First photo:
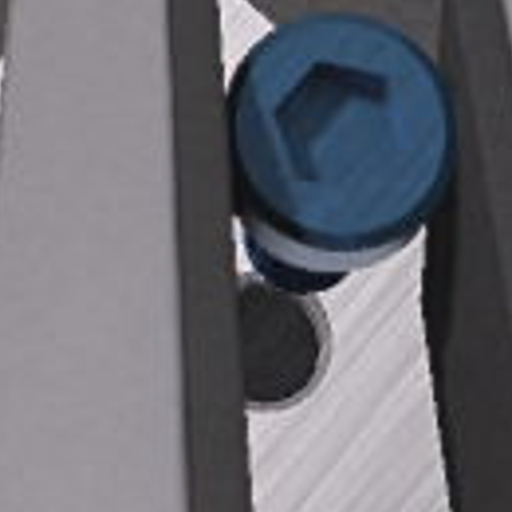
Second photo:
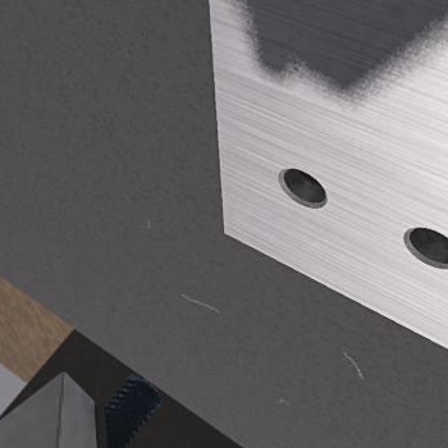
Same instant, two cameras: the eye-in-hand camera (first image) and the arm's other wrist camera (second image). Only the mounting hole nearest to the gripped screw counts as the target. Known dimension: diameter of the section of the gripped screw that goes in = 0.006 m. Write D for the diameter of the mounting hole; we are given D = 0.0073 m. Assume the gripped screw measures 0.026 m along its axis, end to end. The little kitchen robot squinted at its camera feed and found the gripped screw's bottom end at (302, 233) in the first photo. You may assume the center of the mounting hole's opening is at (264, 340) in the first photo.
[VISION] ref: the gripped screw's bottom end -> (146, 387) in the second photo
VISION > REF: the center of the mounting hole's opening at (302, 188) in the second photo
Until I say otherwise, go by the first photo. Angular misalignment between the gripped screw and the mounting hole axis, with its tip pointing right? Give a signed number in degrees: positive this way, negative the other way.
0
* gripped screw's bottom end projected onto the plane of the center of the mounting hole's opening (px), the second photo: (302, 189)
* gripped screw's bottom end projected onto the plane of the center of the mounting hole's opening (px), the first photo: (262, 337)
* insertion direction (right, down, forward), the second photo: [0.63, -0.70, 0.33]
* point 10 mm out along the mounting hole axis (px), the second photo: (267, 233)
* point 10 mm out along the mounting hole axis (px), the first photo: (272, 319)
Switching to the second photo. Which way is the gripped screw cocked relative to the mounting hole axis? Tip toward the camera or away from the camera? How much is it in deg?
0 degrees
